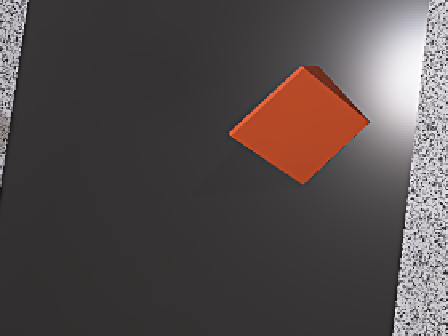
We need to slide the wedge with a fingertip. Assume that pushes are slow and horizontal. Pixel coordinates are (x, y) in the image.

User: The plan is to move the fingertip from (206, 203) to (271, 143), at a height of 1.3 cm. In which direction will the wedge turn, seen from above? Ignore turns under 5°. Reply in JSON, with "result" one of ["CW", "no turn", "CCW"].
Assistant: {"result": "no turn"}
